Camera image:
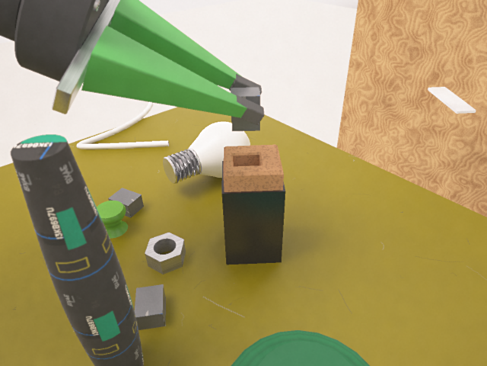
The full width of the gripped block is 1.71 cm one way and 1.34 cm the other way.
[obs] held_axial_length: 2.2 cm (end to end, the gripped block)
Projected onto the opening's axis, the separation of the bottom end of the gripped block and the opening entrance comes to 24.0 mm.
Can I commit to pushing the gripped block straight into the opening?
Yes. It's lined up and straight, so push it straight in.
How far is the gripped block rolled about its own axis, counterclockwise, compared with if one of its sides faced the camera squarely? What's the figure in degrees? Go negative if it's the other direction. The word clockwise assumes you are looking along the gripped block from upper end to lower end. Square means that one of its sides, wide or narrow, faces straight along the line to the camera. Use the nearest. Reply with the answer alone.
2
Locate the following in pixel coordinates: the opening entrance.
[246, 159]
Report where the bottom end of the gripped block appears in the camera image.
[245, 126]
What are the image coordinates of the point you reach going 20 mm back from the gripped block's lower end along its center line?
[245, 95]
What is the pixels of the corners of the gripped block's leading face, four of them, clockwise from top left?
[231, 121], [258, 120], [260, 130], [231, 131]
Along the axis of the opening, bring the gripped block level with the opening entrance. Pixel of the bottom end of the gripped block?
[246, 159]
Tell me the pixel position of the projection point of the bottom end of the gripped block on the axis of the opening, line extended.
[246, 126]
